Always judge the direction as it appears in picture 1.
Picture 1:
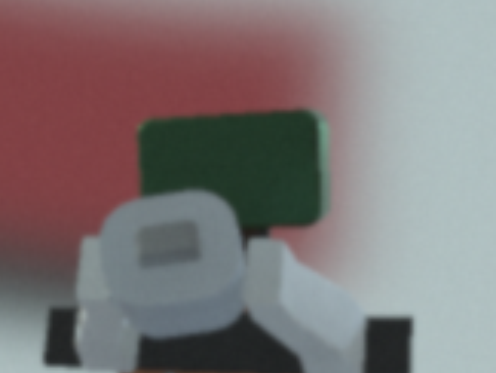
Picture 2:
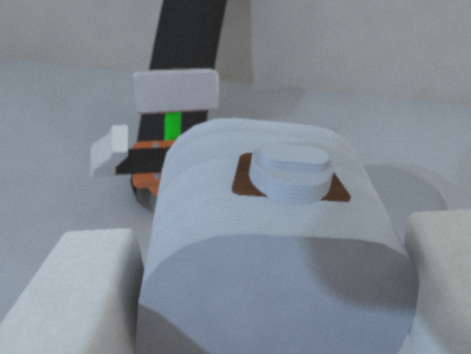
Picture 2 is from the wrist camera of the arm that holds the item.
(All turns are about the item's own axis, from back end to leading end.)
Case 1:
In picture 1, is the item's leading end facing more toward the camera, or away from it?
toward

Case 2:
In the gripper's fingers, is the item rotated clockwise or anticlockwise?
anticlockwise
